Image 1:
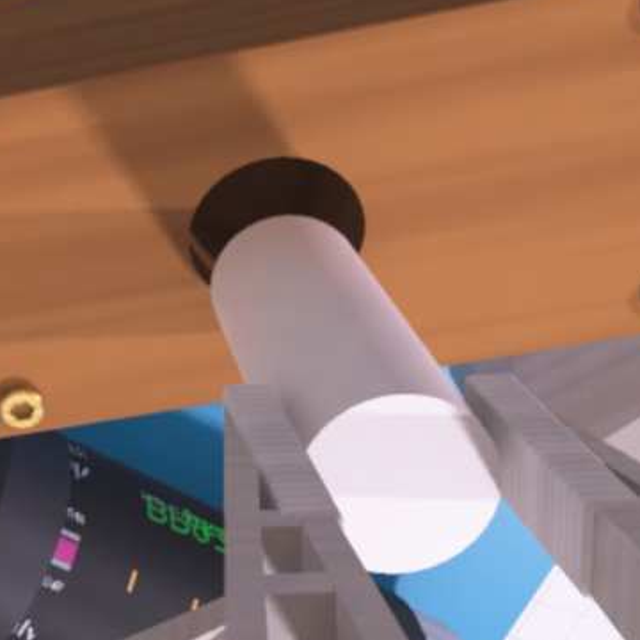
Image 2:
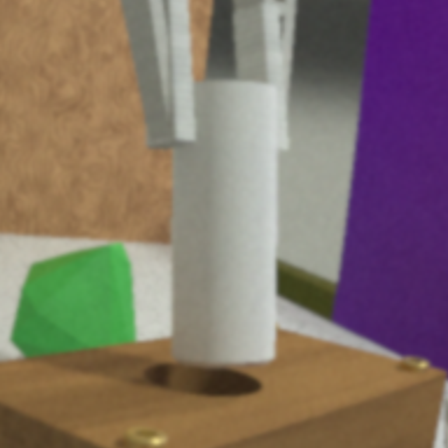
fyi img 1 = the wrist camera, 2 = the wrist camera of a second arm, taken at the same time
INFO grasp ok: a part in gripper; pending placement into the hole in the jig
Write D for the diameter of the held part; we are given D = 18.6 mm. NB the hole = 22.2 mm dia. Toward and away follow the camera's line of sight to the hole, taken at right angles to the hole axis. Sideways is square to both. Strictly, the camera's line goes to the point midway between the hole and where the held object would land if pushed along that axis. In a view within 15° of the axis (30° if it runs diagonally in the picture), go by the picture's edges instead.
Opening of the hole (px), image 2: (202, 378)
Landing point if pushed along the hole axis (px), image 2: (219, 385)
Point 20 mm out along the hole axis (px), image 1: (312, 320)
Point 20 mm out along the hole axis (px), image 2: (215, 272)
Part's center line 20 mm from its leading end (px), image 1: (322, 350)
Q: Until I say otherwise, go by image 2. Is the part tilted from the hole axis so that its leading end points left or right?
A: Right
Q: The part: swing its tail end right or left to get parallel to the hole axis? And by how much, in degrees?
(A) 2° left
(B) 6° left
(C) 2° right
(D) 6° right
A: D
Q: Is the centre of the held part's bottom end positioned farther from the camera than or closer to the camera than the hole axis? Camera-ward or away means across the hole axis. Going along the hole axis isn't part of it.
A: Closer
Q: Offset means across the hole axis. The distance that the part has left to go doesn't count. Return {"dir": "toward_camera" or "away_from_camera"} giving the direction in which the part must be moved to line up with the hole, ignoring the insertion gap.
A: {"dir": "away_from_camera"}
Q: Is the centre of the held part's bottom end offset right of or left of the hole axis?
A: Right
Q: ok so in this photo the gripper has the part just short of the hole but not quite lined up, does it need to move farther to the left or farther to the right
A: farther to the left
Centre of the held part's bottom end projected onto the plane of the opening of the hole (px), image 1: (276, 264)
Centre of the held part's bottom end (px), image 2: (222, 361)
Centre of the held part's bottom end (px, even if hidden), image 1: (284, 282)
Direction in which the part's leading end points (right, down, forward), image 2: [-0.01, 1.00, 0.01]
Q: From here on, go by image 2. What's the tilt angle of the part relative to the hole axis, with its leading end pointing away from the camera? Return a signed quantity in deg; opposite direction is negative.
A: -6
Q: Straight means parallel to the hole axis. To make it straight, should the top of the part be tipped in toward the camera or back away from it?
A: It should be tipped 6 degrees in toward the camera.
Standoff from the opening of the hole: 4.5 mm
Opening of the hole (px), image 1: (276, 234)
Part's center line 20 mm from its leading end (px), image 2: (223, 250)
